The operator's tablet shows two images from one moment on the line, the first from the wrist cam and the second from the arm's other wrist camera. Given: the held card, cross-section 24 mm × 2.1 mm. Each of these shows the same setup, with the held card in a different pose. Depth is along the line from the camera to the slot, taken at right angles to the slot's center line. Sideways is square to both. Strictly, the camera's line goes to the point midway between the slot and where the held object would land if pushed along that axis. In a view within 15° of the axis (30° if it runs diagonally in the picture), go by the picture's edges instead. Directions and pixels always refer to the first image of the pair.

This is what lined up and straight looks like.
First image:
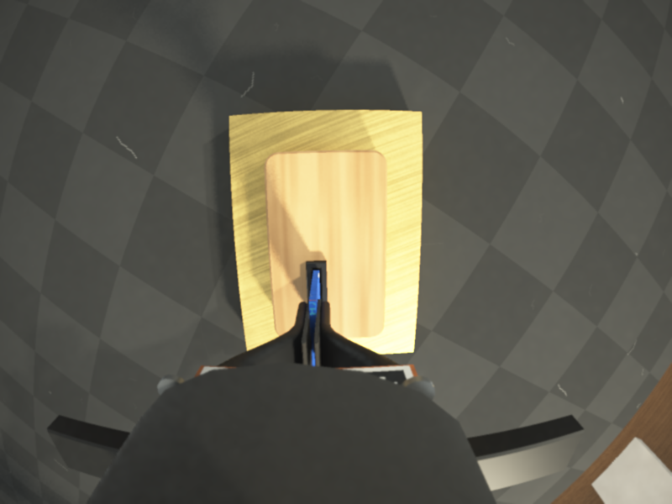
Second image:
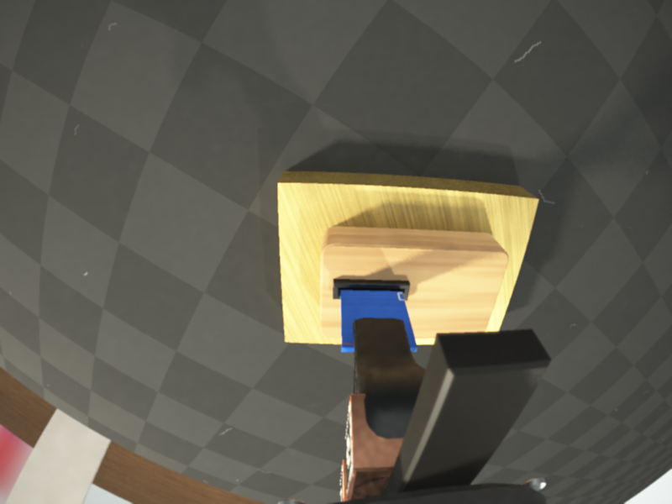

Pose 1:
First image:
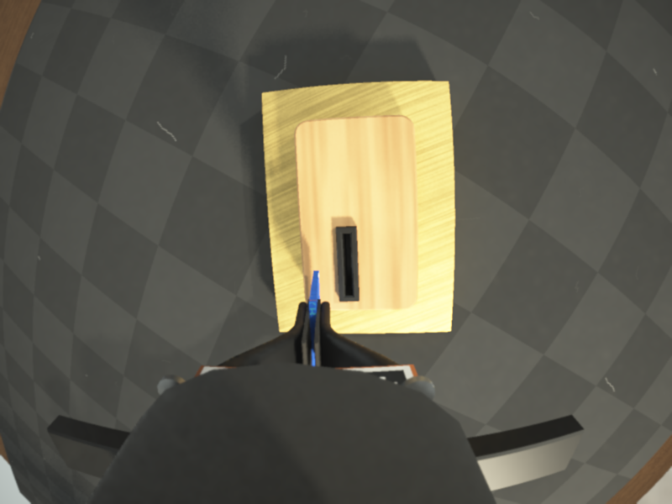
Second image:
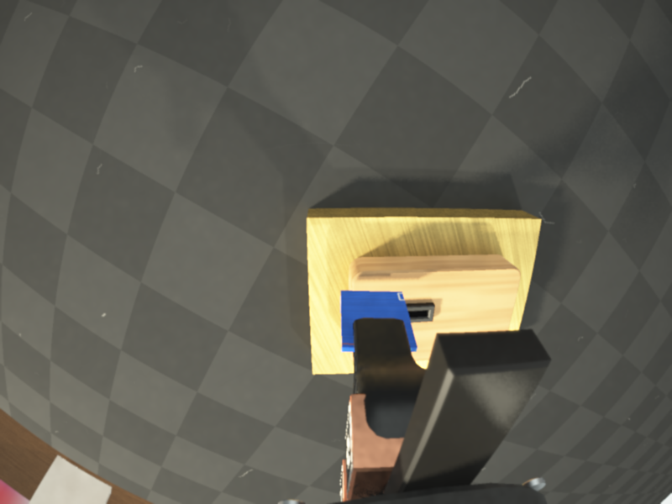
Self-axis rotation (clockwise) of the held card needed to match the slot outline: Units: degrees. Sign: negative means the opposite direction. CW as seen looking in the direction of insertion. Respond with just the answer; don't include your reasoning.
-2
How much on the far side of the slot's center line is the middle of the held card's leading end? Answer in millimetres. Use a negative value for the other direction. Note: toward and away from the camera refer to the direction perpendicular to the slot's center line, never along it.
17.0
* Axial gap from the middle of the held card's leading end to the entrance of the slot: 2.4 mm

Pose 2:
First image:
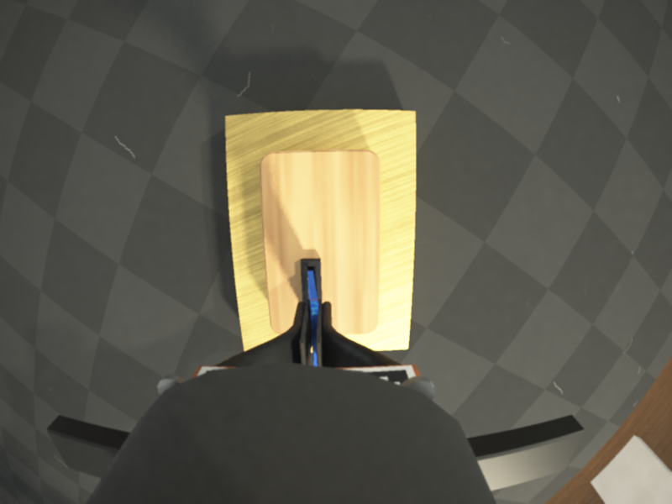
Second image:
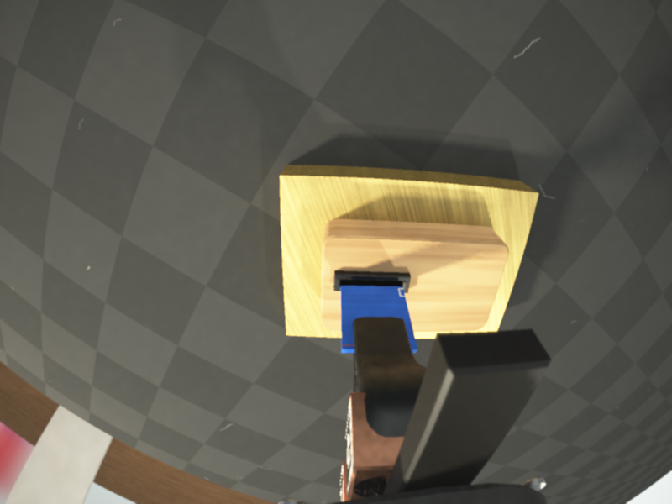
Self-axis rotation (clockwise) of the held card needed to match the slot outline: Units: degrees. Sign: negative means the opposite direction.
0
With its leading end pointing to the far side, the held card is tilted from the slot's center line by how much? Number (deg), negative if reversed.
1
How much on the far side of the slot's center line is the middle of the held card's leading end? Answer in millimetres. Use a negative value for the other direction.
0.4
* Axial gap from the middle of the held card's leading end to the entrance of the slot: 2.6 mm

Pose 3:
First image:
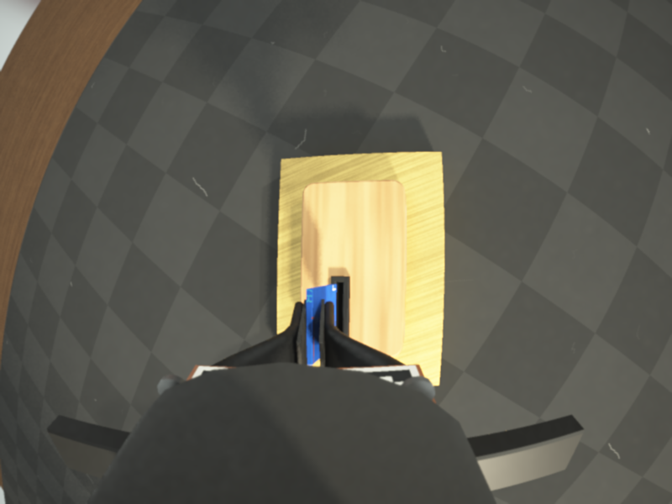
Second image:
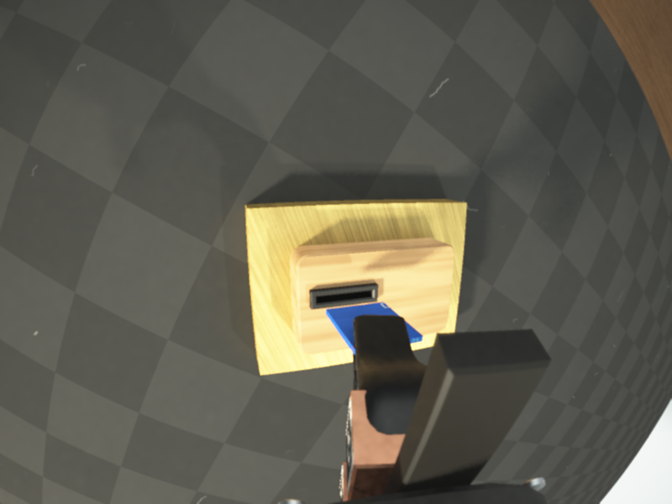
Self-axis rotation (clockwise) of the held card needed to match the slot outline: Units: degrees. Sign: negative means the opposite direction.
0
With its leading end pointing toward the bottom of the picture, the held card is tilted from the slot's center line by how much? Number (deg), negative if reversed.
0
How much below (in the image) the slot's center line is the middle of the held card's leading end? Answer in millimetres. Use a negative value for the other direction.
-0.1
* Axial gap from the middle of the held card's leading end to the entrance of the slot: 11.3 mm

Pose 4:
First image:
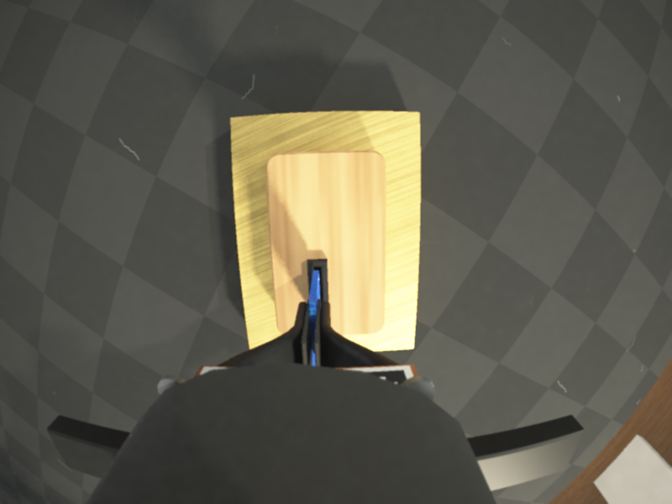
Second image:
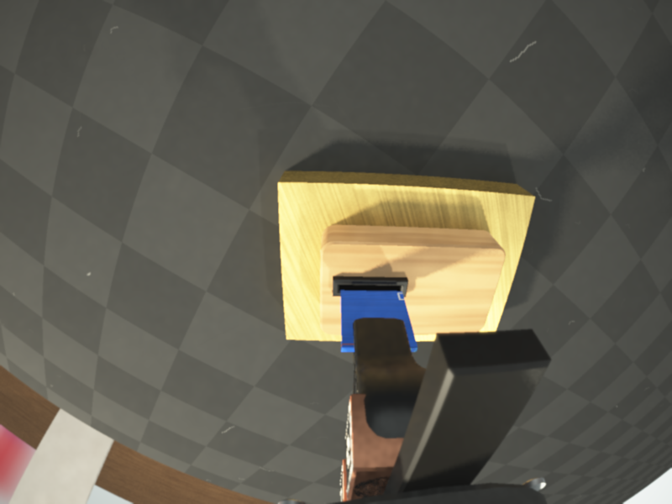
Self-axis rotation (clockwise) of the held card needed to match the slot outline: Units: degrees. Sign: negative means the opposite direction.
0
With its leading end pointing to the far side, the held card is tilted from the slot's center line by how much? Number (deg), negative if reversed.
0
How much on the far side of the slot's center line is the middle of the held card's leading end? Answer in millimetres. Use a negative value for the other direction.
-0.1
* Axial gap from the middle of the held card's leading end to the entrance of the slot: 3.0 mm

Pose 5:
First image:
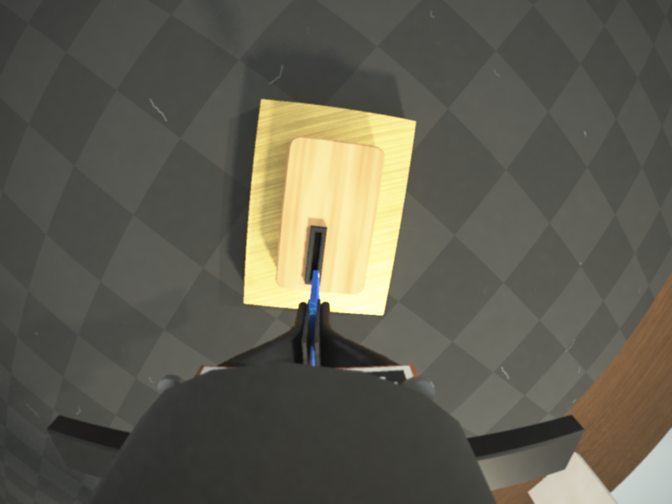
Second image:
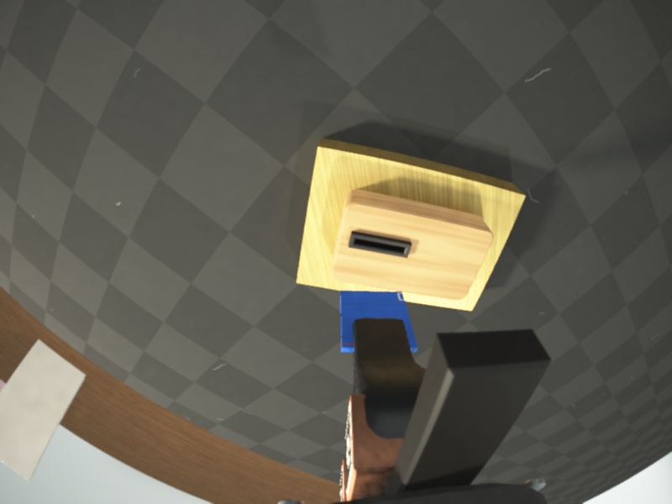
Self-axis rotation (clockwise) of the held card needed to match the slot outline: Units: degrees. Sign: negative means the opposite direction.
8
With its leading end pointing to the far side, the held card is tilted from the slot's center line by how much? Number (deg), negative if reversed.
3
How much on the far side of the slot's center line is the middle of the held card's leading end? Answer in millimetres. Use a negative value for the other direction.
5.8
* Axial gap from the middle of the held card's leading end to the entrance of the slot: 37.1 mm
